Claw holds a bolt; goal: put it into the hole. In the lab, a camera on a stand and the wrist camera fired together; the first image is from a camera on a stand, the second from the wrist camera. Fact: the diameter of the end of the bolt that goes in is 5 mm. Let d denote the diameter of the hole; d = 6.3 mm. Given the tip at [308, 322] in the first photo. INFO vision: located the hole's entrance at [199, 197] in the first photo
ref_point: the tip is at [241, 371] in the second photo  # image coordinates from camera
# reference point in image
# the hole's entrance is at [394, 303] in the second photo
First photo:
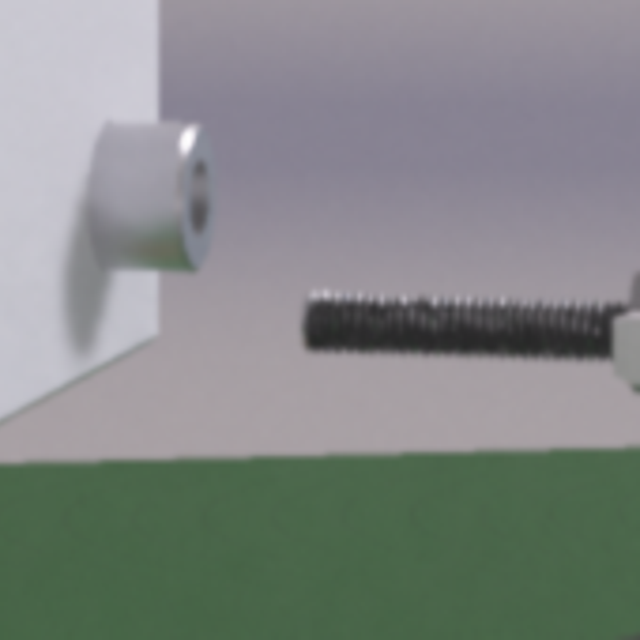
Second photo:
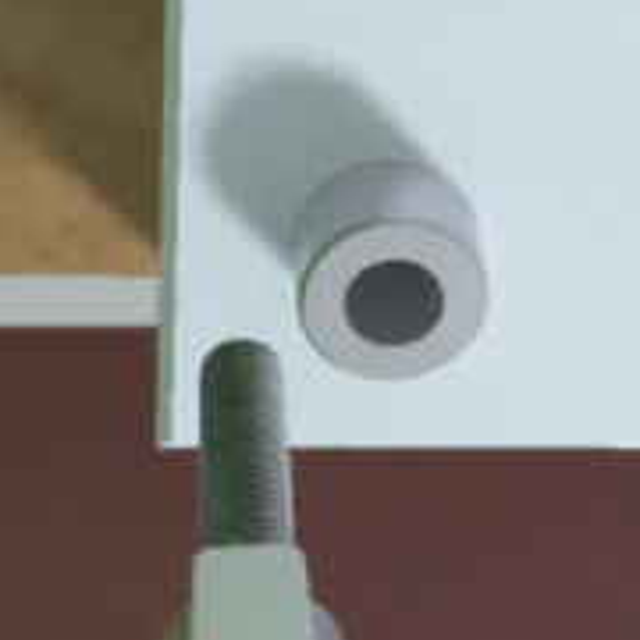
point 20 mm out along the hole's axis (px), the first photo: [442, 203]
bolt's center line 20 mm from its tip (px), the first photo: [555, 330]
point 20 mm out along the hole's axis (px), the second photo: [419, 492]
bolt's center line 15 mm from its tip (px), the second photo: [246, 524]
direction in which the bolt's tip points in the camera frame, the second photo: [-0.11, -0.46, 0.88]
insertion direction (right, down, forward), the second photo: [-0.11, -0.46, 0.88]
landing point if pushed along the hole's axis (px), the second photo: [238, 289]
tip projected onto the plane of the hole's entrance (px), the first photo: [197, 318]
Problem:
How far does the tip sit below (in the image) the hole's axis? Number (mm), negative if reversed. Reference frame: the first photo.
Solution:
10
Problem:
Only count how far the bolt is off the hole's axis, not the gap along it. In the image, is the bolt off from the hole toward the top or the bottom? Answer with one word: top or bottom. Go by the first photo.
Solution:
bottom
